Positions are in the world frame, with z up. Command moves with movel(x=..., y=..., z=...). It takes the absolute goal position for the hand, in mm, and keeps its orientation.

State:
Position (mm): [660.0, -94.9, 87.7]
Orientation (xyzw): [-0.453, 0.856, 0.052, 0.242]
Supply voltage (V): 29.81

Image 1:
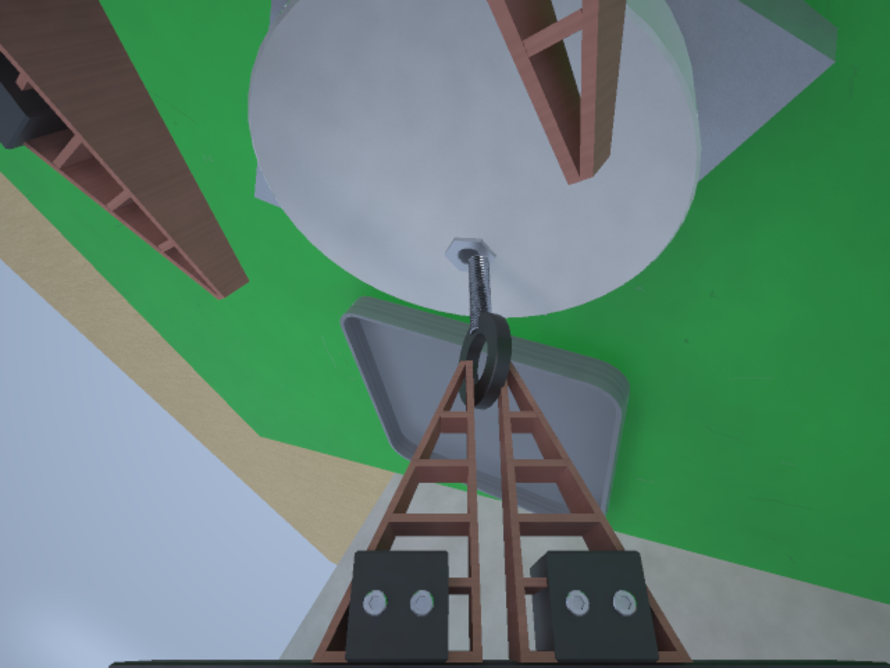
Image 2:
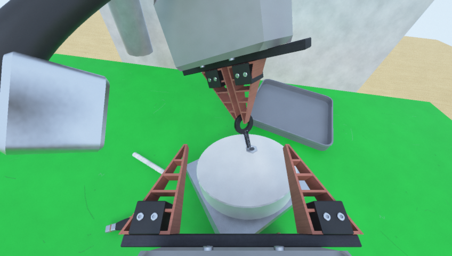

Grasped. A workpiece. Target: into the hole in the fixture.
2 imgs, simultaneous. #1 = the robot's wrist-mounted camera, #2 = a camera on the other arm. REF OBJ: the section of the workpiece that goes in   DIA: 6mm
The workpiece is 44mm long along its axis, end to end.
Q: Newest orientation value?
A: [-0.453, 0.856, 0.052, 0.242]

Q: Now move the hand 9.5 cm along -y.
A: movel(x=660.0, y=-189.9, z=87.7)
